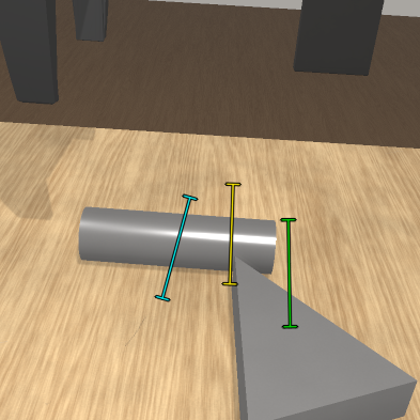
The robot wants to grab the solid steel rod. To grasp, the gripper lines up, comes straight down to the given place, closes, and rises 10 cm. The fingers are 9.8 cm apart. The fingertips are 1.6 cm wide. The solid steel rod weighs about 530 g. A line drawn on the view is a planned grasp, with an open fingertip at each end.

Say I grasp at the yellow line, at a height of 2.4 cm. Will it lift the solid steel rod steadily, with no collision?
No
